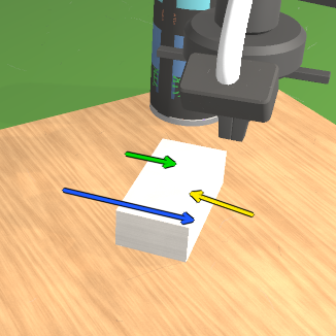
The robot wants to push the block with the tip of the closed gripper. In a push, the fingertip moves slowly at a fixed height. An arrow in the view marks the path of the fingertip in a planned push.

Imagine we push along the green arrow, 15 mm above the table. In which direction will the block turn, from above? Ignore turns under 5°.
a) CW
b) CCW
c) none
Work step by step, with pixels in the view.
The push goes from (126, 153) to (173, 163).
In the view, it goes mostly right.
The center of mass is at (173, 195).
The push's line passes above the center of mass.
Pushing right, above the center of mass, turns it clockwise.
Answer: a
